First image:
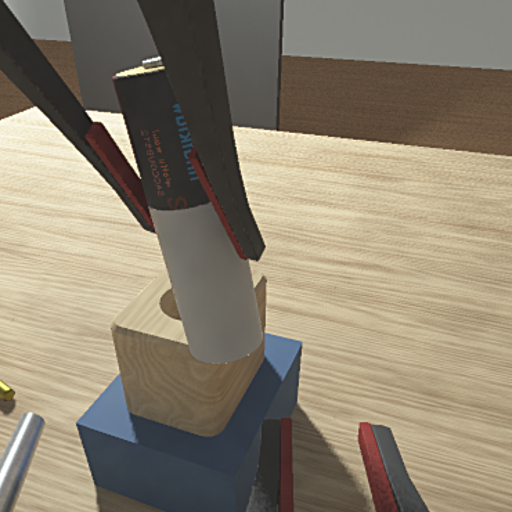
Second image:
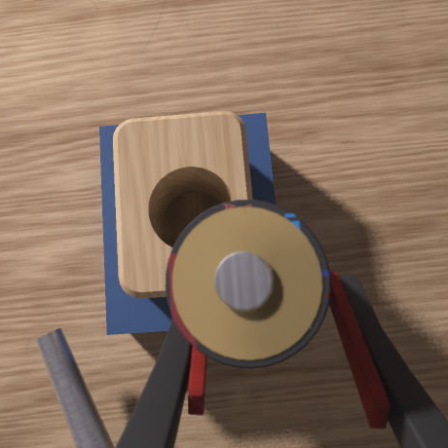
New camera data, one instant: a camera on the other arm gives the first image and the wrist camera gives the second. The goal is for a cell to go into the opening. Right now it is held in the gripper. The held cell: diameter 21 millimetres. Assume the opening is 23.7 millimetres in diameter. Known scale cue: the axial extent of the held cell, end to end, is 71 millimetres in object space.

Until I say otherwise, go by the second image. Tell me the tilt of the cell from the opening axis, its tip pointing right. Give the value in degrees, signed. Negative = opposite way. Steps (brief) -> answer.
Tip at [282, 288]
50 mm back along its center line: [261, 284]
If it were straight, that would be at [323, 285]
The difference has a component of 61.4 px left
At about 6.28 px/mm, that's 61.4 / 6.28 = 9.8 mm
Its rear end leans asin(9.8 / 50) = 11° that way, so its tip points right
Final answer: +11

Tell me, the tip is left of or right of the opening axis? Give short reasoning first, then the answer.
Tip at [282, 288], opening at [191, 208]
Gap along the axis ≈ 6.0 mm
Pushed straight in, it lands at [279, 288]
Its miss has a component of 86.4 px right
Scale that way ≈ 3.72 px/mm
Offset = 86.4 / 3.72 = 23.2 mm
Final answer: right

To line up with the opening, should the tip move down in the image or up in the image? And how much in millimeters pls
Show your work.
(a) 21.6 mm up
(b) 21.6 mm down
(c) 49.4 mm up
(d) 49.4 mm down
Tip at [282, 288], opening at [191, 208]
Gap along the axis ≈ 6.0 mm
Pushed straight in, it lands at [279, 288]
Its miss has a component of 80.4 px down in the image
Scale that way ≈ 3.72 px/mm
Offset = 80.4 / 3.72 = 21.6 mm
Final answer: a
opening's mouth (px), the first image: [195, 300]
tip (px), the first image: [226, 342]
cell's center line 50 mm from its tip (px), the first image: [183, 162]
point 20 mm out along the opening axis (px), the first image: [191, 247]
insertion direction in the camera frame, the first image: [0.00, 0.78, 0.62]
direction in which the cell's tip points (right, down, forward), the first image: [0.18, 0.82, 0.54]
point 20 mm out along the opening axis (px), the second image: [187, 195]
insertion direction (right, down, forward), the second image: [0.05, 0.20, 0.98]
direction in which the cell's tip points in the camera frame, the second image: [0.24, 0.20, 0.95]
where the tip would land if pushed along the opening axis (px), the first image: [226, 358]

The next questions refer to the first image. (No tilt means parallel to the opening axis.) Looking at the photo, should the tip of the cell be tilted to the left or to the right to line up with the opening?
To the left.
